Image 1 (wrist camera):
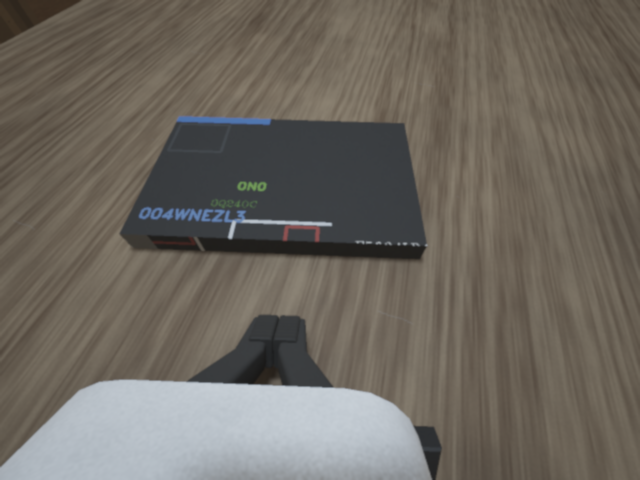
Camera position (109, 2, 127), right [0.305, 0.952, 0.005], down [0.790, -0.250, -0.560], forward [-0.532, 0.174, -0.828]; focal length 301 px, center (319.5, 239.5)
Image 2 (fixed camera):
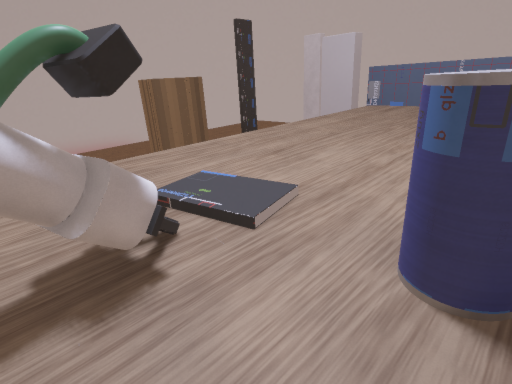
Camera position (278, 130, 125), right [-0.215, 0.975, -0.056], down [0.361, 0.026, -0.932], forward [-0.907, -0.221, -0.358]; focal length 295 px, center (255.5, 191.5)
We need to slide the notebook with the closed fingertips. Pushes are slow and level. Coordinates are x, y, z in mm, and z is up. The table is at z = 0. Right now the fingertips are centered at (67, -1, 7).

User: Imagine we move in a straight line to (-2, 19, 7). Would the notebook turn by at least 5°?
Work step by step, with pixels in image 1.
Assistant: The push goes from (279, 328) to (286, 193).
In image 1, it goes mostly up.
The center of mass is at (283, 178).
The push's line passes through the center of mass.
Pushing up, through the center of mass, slides it with almost no turn.
Answer: No

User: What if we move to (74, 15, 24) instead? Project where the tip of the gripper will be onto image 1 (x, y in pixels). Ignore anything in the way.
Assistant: (323, 318)
